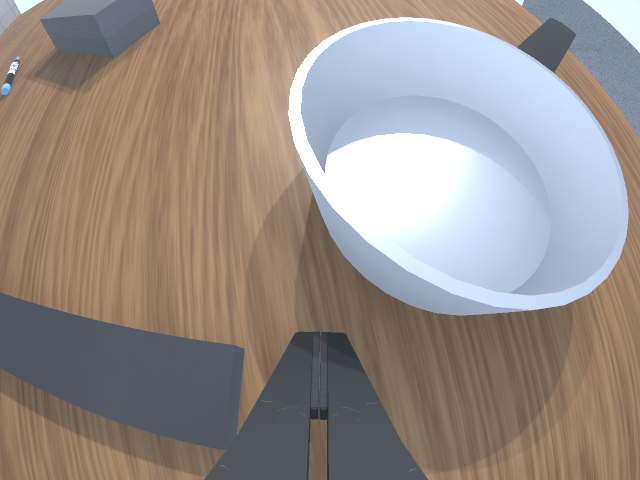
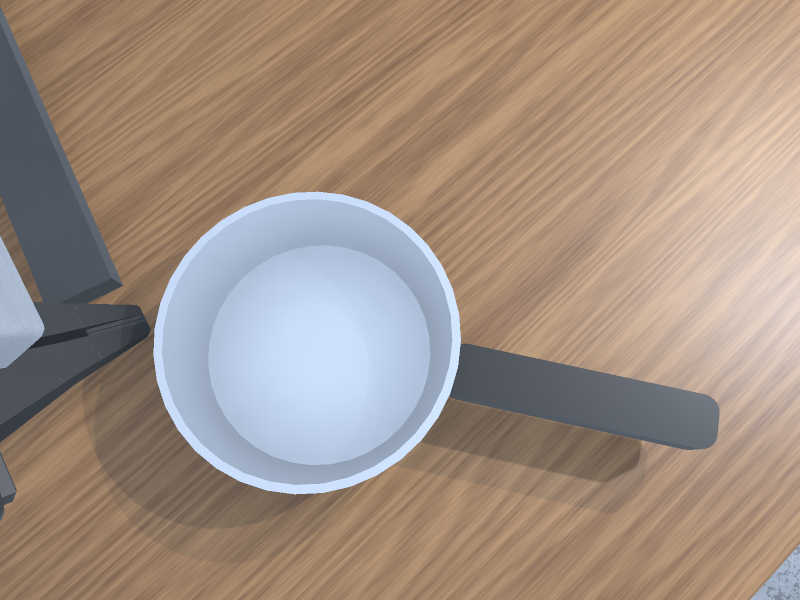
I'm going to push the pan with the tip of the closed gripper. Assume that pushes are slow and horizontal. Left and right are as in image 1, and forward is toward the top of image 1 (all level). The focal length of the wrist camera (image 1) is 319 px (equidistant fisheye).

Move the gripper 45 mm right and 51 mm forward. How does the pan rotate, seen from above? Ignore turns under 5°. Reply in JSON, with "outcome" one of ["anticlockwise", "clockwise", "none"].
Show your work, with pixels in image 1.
The push goes from (320, 337) to (440, 192).
In image 1, it goes mostly up.
The center of mass is at (469, 150). Projected to the push's height, it's at (464, 159).
The push's line passes through the center of mass.
Pushing up, through the center of mass, slides it with almost no turn.
Answer: {"outcome": "none"}
